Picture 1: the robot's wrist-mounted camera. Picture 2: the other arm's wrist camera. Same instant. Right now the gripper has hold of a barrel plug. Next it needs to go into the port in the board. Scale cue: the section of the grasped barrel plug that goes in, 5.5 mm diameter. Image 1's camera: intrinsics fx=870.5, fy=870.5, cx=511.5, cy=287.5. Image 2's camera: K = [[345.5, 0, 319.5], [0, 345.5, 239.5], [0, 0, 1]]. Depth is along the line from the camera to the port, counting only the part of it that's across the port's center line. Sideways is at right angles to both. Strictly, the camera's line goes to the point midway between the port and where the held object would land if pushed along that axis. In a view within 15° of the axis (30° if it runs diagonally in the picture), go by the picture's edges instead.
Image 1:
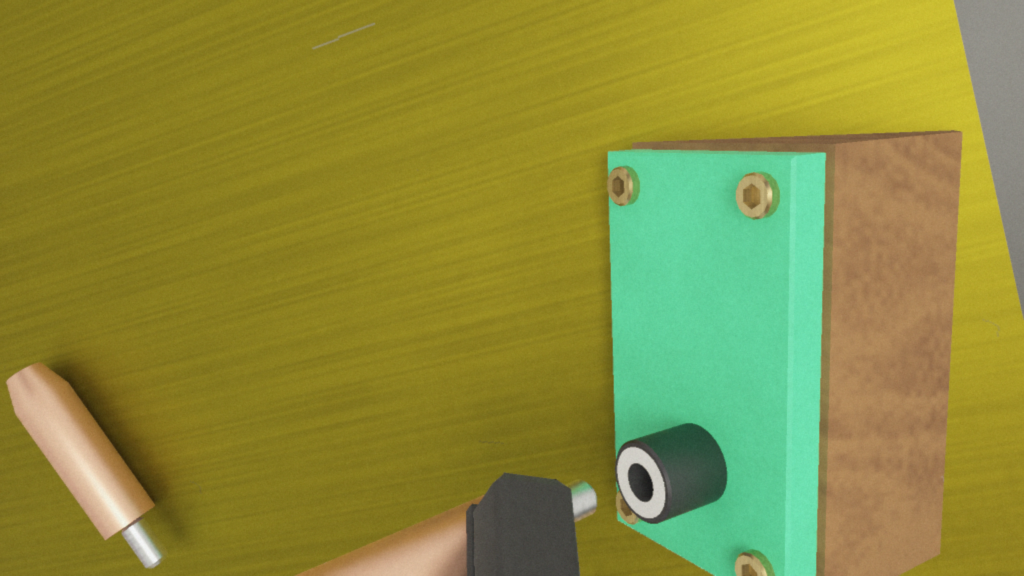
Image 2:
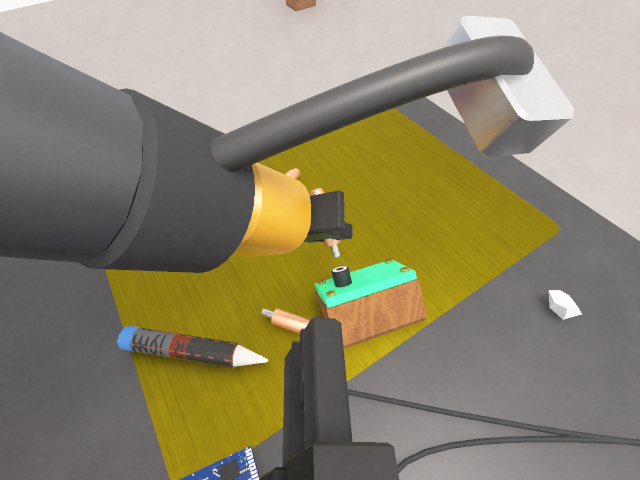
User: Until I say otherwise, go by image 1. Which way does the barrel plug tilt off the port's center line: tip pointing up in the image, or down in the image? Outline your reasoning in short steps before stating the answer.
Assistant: Tip at (588, 495)
20 mm back along its center line: (477, 546)
If it were straight, that would be at (472, 534)
The difference has a component of 13.0 px down in the image
At about 7.51 px/mm, that's 13.0 / 7.51 = 1.7 mm
Its tail end leans asin(1.7 / 20) = 5° that way, so its tip points up in the image
Answer: up
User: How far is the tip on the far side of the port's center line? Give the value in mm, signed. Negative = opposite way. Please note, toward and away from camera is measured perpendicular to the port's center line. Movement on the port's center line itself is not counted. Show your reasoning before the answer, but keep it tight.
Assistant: Image 1: tip at (588, 495), port at (640, 482)
Image 2: tip at (337, 256), port at (339, 269)
Let g be the gap along the axis, d the offset away from image 1's camera, and s the offset downward in image 1
s ≈ -0.7 mm
In image 1 it looks 8.0 mm out along the axis: 0.81 g + 0.59 d = 8.0
In image 2 it looks 0.3 mm across the axis (right is positive): -0.67 d - 0.74 s = 0.3
Solving: g = 9.6 mm, d = 0.3 mm
Answer: 0.3
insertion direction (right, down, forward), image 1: [0.84, -0.15, 0.52]
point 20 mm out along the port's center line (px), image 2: (333, 243)
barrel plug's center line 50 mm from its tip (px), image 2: (316, 191)
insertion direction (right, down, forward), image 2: [0.24, 0.95, 0.20]
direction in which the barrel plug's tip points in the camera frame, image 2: [0.30, 0.92, 0.26]
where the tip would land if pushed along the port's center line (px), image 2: (340, 268)
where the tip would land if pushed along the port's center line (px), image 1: (637, 478)
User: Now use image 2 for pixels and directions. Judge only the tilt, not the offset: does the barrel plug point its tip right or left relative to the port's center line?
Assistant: right
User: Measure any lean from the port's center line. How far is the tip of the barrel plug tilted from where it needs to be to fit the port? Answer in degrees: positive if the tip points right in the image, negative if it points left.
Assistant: +3°
